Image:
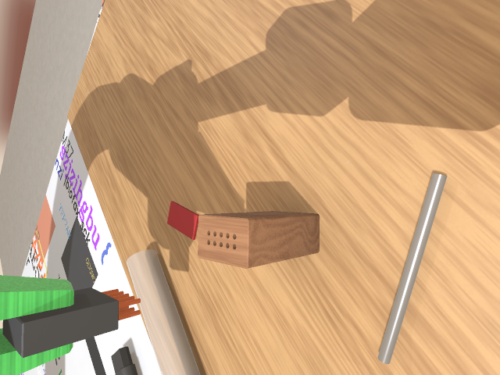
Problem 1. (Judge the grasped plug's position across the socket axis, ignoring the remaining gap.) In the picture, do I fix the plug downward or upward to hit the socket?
Fix it upward in the picture.
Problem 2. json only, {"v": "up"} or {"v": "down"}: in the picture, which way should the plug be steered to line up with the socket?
{"v": "up"}
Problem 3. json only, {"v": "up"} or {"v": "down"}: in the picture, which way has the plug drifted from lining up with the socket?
{"v": "down"}
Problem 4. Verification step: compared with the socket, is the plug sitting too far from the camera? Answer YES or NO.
YES
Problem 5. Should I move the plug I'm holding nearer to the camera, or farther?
I should move it nearer.
